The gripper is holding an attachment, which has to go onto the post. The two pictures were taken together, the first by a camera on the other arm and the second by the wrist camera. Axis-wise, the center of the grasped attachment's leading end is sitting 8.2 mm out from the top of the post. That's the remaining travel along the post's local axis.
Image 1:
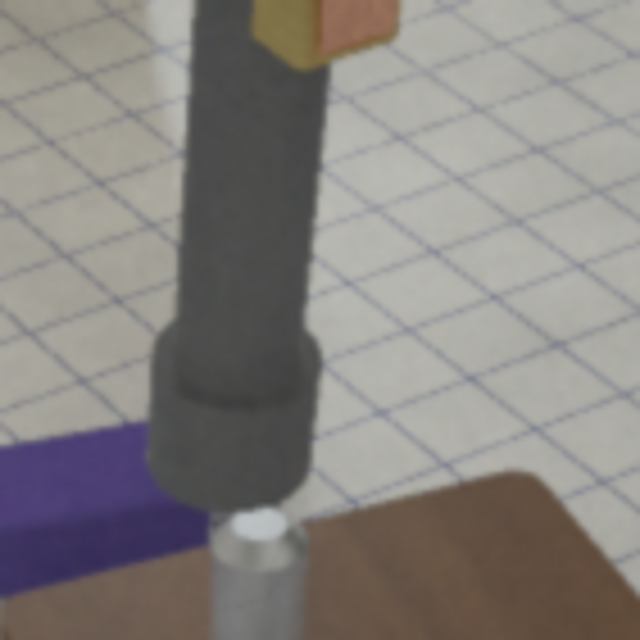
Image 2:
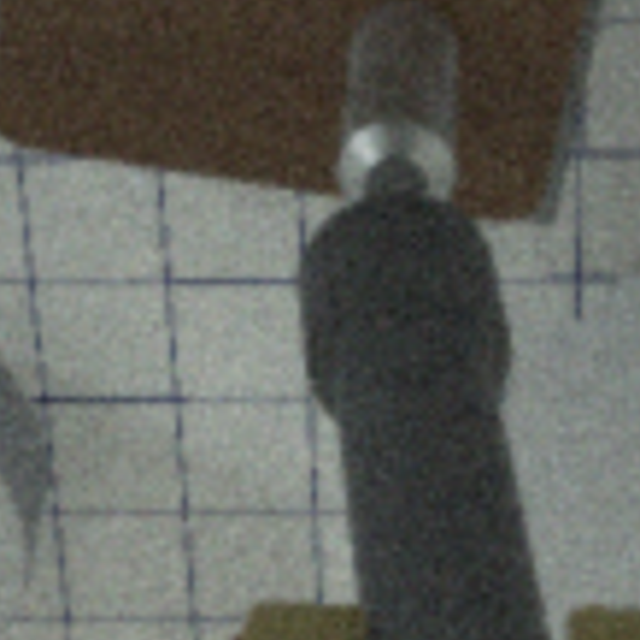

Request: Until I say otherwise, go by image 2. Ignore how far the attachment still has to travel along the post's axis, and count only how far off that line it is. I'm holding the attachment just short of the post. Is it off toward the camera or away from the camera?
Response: It's off away from the camera.
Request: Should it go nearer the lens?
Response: Yes
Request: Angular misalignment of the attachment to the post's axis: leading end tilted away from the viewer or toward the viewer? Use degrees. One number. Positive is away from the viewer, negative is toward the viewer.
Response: 0
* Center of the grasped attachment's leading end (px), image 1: (228, 461)
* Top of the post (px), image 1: (260, 523)
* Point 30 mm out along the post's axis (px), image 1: (265, 225)
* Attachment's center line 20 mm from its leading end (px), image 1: (243, 271)
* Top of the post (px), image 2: (395, 185)
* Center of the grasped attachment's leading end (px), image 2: (395, 278)
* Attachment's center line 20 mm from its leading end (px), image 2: (419, 420)
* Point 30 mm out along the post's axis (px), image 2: (383, 389)
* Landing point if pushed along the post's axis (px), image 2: (398, 227)
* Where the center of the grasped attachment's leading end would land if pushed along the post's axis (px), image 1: (228, 537)
